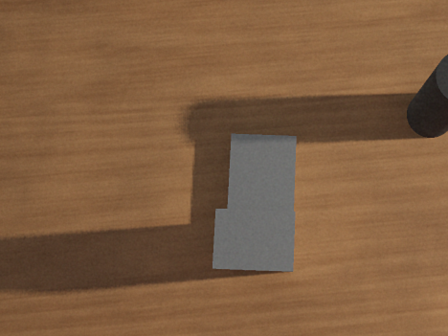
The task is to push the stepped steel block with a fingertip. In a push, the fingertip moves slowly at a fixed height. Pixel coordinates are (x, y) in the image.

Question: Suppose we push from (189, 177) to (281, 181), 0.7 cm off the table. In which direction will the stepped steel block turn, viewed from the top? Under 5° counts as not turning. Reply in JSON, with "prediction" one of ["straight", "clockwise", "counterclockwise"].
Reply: {"prediction": "clockwise"}
